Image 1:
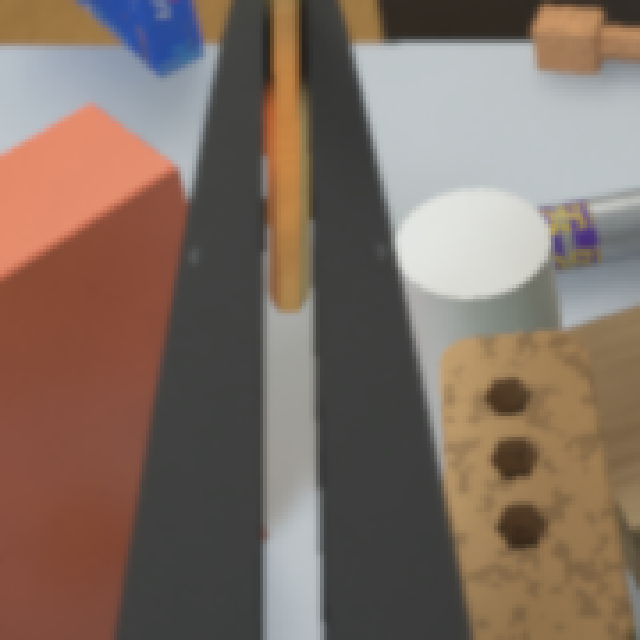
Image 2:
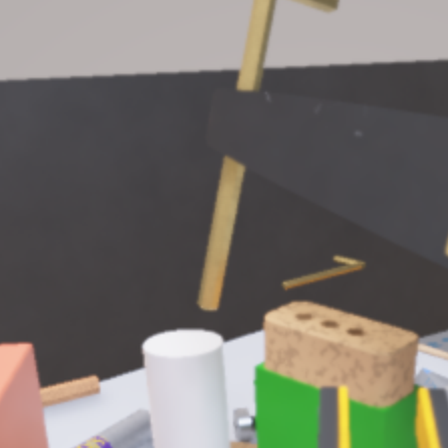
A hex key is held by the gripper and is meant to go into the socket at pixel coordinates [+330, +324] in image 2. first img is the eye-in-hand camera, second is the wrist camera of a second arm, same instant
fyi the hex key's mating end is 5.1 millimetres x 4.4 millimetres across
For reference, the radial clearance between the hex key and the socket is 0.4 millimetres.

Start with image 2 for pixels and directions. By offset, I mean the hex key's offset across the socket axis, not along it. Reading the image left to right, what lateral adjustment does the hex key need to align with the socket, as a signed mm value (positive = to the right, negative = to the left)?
+32.7 mm

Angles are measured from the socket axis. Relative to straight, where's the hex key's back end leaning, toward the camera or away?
It's leaning away from the camera.

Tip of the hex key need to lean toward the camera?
No

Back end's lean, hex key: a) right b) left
a

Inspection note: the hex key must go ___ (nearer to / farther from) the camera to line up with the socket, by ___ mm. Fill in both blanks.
Farther from, 8.5 mm
